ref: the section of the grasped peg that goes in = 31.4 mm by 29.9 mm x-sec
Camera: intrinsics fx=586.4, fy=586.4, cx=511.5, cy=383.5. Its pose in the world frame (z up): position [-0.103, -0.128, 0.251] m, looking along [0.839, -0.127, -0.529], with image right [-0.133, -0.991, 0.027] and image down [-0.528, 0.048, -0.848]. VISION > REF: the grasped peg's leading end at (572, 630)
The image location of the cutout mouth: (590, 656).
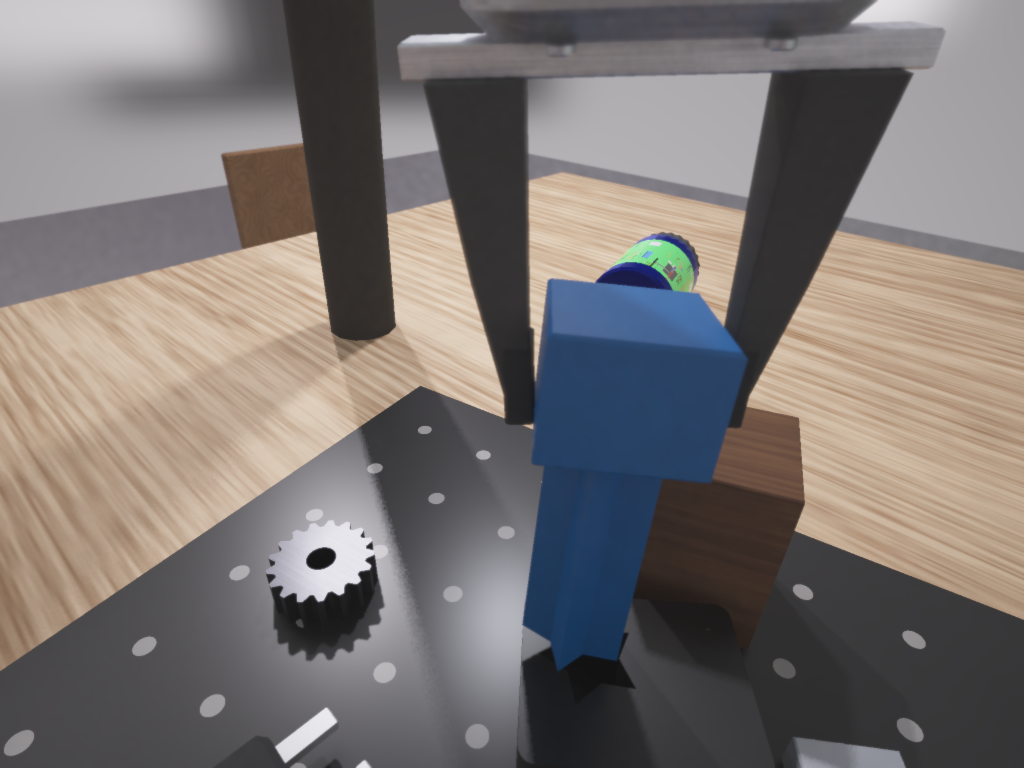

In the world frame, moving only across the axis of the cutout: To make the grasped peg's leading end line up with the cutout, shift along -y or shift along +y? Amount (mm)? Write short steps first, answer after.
Move right ≈ 6.8 mm, along [-0.35, -0.94, 0.00]
Move to the far side ≈ -2.5 mm, along [0.94, -0.35, 0.00]
y: 6.8 × -0.94 + -2.5 × -0.35 = -5.5 mm
=> 5.5 mm -y
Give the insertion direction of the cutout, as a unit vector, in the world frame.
[0.00, 0.00, -1.00]
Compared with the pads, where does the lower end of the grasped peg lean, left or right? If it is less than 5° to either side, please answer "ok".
left
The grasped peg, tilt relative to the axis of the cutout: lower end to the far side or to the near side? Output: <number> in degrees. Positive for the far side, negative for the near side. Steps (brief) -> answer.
Lower end at (572, 630)
50 mm back along its center line: (596, 508)
If it were straight, that would be at (587, 518)
The difference has a component of 12.2 px to the far side
At about 2.48 px/mm, that's 12.2 / 2.48 = 4.9 mm
Its tail end leans asin(4.9 / 50) = 6° that way, so its lower end points to the near side
=> -6
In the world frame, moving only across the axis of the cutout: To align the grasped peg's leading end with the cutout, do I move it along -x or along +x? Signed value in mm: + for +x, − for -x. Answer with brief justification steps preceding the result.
Move right ≈ 6.8 mm, along [-0.35, -0.94, 0.00]
Move to the far side ≈ -2.5 mm, along [0.94, -0.35, 0.00]
x: 6.8 × -0.35 + -2.5 × 0.94 = -4.7 mm
=> -4.7
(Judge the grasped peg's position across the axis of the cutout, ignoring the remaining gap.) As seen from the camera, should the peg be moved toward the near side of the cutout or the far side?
near
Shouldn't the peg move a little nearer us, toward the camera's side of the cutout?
Yes
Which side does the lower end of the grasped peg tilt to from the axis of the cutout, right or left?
left
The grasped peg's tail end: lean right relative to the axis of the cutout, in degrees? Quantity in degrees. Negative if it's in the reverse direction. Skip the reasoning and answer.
+2
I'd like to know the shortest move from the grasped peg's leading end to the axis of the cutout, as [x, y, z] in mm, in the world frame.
[-4.7, -5.5, 0.0]
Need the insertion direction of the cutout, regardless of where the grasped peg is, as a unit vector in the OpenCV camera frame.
[-0.03, 0.85, 0.53]
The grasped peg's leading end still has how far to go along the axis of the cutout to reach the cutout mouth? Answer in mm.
7.9 mm
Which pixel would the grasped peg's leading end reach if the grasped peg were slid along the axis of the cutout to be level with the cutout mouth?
(570, 645)
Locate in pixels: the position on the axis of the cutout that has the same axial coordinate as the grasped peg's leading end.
(592, 641)
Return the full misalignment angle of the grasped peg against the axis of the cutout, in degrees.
6
